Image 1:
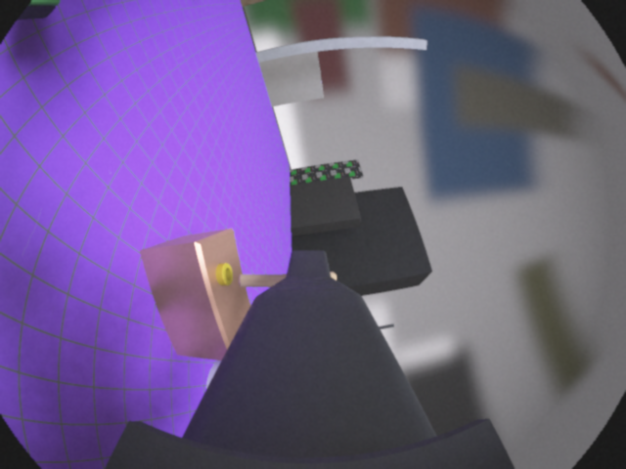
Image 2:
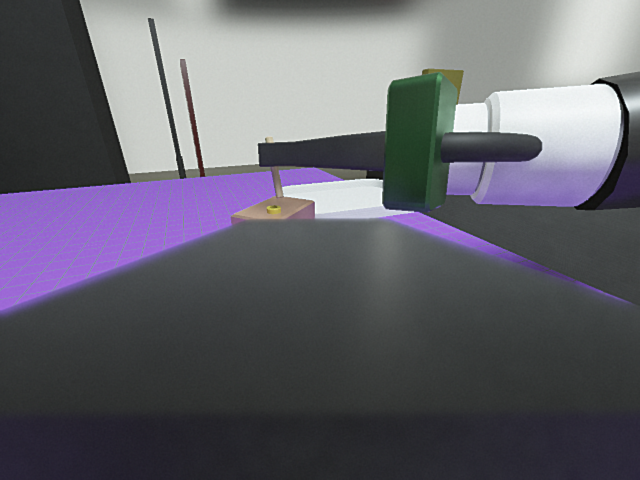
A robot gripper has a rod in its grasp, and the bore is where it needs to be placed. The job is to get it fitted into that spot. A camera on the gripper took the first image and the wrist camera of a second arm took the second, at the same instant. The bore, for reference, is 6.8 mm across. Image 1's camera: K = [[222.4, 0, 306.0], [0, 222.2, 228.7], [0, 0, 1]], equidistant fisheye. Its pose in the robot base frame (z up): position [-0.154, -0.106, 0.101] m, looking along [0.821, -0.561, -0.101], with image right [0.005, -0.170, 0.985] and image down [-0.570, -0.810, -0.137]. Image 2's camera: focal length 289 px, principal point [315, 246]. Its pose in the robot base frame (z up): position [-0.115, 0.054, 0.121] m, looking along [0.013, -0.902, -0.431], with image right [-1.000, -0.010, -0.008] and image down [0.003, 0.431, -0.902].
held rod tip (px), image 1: [239, 280]
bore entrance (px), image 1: [228, 274]
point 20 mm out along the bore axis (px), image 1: [263, 271]
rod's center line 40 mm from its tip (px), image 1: [318, 279]
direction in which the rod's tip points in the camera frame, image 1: [-0.98, -0.01, -0.20]
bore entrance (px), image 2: [273, 207]
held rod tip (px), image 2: [280, 197]
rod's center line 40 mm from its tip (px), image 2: [270, 148]
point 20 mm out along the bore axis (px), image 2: [271, 183]
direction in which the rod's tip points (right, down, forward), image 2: [0.17, 0.97, 0.14]
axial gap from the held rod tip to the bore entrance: 8 mm
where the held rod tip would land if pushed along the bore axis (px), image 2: [280, 207]
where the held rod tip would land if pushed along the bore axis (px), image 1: [224, 281]
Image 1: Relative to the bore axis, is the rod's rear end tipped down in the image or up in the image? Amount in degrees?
down, 5 degrees
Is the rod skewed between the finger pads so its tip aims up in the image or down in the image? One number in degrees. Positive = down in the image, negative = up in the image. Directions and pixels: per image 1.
-4
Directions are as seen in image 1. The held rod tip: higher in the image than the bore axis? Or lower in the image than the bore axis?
lower
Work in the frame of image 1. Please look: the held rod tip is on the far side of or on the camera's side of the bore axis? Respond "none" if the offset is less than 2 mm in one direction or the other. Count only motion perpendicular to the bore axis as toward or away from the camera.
camera's side
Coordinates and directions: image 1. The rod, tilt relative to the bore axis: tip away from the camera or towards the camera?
towards
